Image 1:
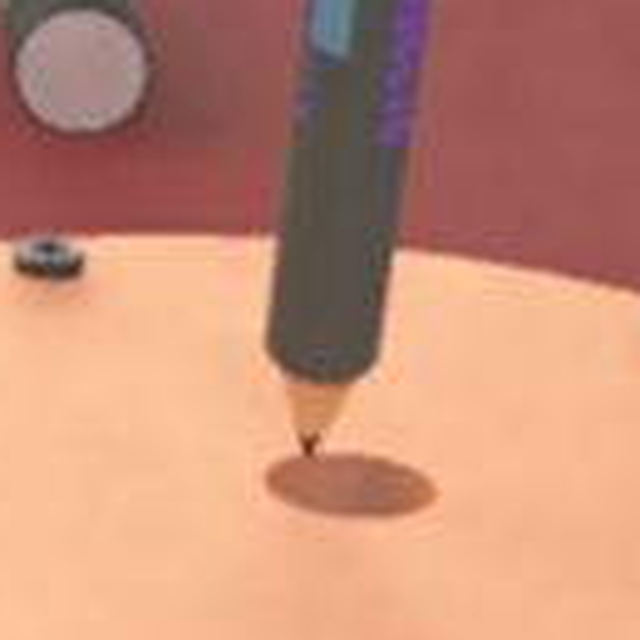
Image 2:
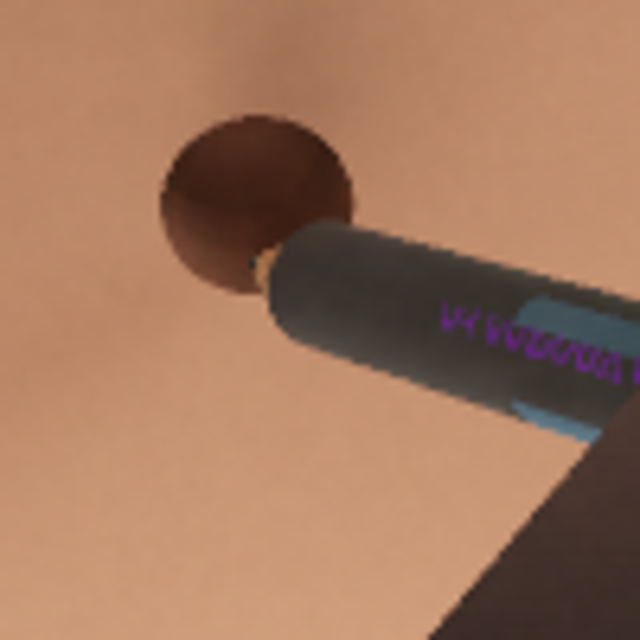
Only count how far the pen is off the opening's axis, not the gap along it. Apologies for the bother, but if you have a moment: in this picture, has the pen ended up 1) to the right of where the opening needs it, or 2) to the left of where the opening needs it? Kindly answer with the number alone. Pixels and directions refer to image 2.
2
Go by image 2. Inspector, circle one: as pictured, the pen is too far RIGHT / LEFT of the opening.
Left
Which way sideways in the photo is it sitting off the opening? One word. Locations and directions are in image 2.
left
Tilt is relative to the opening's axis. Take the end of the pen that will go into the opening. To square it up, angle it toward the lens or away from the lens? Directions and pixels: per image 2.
Toward the lens
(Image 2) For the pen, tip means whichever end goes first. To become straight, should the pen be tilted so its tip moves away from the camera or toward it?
It should be tilted so its tip moves toward the camera.
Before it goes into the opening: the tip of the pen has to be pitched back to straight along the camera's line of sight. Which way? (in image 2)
Toward the lens
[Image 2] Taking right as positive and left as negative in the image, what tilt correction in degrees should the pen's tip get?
21.9°
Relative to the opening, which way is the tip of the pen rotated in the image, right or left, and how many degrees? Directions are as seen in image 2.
Left, 21.9 degrees
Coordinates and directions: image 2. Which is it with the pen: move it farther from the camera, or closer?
Move it closer to the camera, 3.9 mm.
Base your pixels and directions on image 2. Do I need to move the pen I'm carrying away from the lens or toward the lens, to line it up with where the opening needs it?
I need to move it toward the lens.
